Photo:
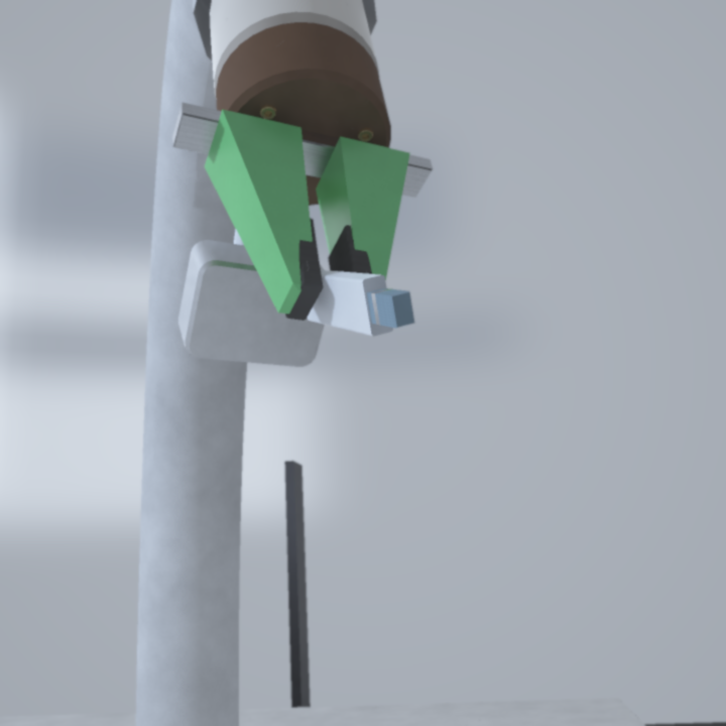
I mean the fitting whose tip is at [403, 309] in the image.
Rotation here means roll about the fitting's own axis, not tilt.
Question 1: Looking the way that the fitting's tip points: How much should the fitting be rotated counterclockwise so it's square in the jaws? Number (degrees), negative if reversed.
20
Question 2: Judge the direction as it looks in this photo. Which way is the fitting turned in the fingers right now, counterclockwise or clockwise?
Counterclockwise
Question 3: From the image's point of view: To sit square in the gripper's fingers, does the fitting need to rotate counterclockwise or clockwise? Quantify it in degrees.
Clockwise, 20°
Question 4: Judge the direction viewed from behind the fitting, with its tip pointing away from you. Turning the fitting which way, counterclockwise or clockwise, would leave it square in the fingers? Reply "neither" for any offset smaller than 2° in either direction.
Counterclockwise
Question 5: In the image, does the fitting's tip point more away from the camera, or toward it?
Toward
